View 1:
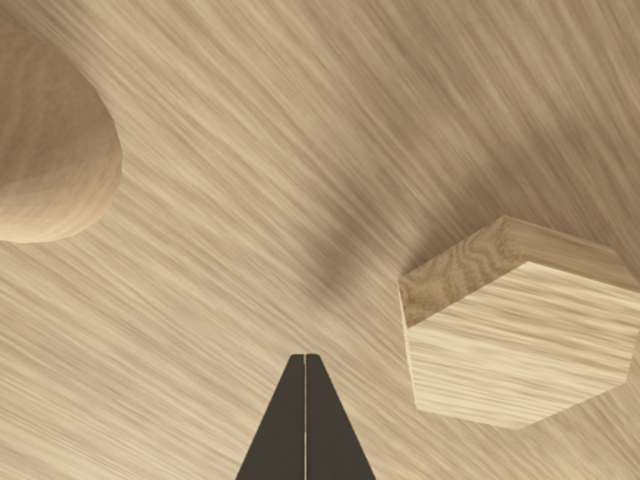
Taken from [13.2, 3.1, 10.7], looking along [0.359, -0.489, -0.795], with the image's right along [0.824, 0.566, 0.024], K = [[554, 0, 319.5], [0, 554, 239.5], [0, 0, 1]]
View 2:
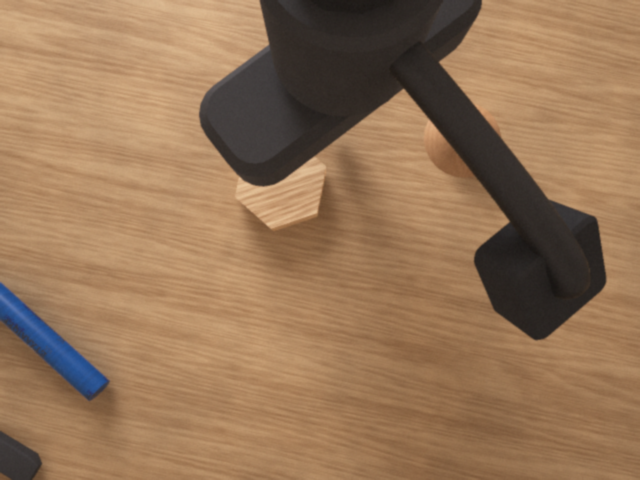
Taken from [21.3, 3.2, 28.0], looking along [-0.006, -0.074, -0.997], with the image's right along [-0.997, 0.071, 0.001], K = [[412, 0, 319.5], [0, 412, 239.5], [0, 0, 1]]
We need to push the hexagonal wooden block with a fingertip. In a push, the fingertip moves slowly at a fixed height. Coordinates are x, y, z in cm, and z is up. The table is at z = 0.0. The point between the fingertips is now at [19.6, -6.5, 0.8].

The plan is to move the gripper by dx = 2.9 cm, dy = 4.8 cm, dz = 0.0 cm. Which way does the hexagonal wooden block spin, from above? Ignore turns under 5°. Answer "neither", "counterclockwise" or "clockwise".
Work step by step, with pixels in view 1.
The push goes from [305, 358] to [513, 291].
In view 1, it goes mostly right.
The center of mass is at [511, 331].
The push's line passes above the center of mass.
Pushing right, above the center of mass, turns it clockwise.
Answer: clockwise
